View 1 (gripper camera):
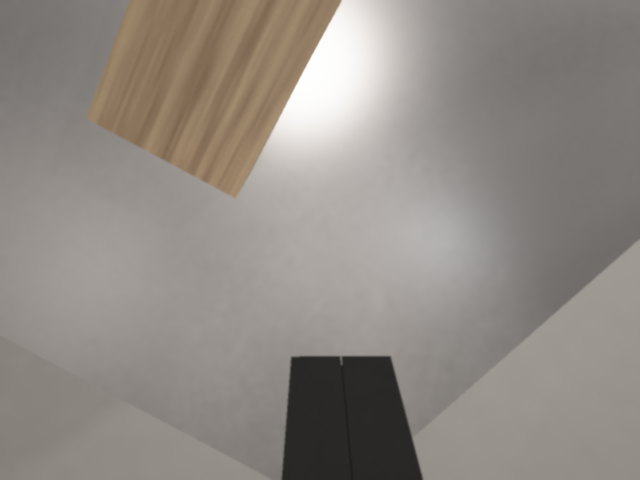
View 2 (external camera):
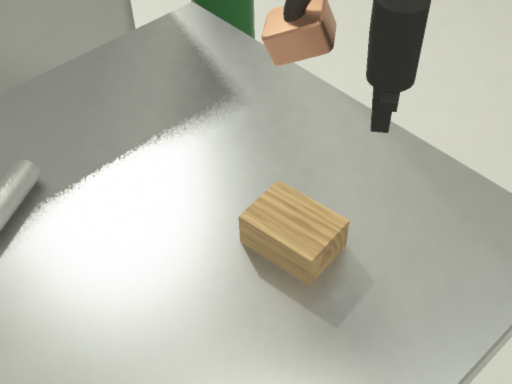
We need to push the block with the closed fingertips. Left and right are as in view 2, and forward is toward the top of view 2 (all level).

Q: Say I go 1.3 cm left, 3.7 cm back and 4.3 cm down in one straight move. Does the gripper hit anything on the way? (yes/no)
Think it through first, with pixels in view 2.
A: Path of the gripper's tip: (379, 124) to (361, 203)
Height above the table: 10.4 cm to 6.0 cm
Nothing is in the way.
Answer: no
